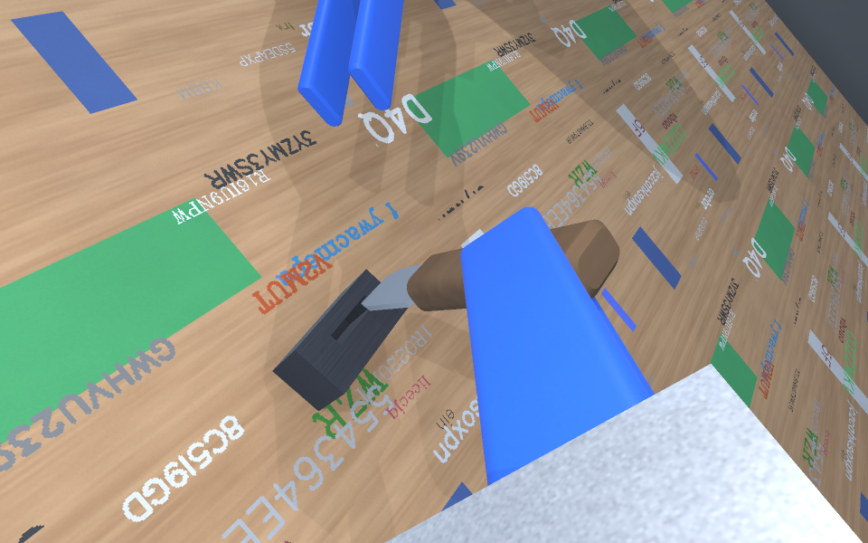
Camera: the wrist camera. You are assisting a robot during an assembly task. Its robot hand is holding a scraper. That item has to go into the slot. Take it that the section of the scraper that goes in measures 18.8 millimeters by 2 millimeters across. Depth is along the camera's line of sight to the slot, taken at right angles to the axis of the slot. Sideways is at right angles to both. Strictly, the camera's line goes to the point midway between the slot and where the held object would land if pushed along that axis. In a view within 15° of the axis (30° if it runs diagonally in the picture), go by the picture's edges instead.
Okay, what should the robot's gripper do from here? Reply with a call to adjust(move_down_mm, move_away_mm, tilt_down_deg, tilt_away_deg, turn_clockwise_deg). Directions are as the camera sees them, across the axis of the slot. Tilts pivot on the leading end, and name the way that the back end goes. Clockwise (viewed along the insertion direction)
adjust(2.3, -9.6, -15, 14, -1)
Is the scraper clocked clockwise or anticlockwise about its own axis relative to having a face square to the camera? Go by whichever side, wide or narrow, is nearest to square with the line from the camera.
anticlockwise
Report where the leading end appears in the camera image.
(375, 290)
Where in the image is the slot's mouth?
(353, 319)
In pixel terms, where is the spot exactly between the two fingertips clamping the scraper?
(520, 265)
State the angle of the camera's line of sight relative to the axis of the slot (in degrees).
35
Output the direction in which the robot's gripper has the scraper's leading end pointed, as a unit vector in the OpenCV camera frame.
[-0.56, 0.10, 0.82]
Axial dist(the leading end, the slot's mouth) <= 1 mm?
no
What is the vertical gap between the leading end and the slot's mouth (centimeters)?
0.69
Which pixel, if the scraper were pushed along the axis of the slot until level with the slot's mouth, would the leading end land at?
(365, 298)
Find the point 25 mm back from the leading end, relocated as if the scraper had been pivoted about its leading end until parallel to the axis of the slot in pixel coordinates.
(412, 257)
